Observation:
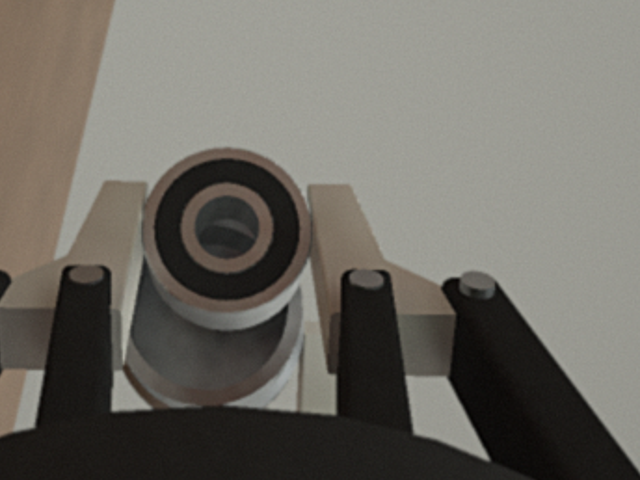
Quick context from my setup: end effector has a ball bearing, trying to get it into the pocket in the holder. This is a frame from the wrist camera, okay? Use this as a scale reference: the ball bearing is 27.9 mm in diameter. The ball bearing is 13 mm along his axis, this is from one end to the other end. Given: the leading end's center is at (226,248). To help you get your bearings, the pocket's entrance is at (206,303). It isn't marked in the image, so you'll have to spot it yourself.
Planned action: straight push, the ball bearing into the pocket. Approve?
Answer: No. Move the ball bearing 0.3 cm to the left and 0.9 cm toward the bottom of the picture. Then slide it straight in.
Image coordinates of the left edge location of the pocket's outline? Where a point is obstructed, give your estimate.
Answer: (125,303)
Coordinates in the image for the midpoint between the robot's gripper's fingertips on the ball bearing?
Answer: (227,207)
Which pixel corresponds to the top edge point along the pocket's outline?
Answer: (207,224)
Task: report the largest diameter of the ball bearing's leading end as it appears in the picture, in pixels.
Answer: 159
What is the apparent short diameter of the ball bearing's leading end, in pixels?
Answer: 156
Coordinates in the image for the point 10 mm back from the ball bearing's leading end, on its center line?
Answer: (226,232)
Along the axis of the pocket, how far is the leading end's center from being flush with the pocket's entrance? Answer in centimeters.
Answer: Hard to tell from nearly end-on: about 0 to 1.5 cm. A look from the side would help.
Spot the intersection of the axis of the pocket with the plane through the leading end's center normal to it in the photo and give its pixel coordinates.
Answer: (206,300)
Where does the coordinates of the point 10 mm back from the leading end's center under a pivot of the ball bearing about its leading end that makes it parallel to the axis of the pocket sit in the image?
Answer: (226,232)
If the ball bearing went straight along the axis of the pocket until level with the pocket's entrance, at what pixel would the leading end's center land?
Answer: (226,252)
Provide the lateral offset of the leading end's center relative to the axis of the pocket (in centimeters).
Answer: 1.0
